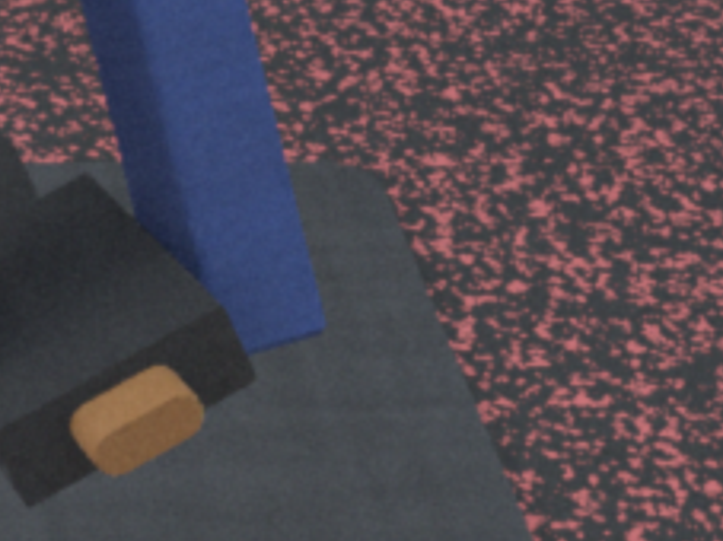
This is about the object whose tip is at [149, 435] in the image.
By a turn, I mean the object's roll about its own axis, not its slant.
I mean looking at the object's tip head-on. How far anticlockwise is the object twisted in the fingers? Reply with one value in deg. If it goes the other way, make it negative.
14

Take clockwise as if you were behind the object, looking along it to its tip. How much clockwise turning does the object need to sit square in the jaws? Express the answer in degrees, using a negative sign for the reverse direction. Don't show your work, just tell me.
-14

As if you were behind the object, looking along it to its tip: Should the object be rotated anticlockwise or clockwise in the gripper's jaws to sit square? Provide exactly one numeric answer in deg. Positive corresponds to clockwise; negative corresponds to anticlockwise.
-14

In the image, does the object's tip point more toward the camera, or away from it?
Toward
